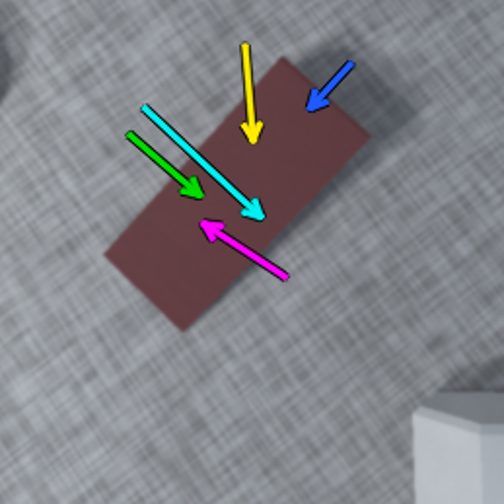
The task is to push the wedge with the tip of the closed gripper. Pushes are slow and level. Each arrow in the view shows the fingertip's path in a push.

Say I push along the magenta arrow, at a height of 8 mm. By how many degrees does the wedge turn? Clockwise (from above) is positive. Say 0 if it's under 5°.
32
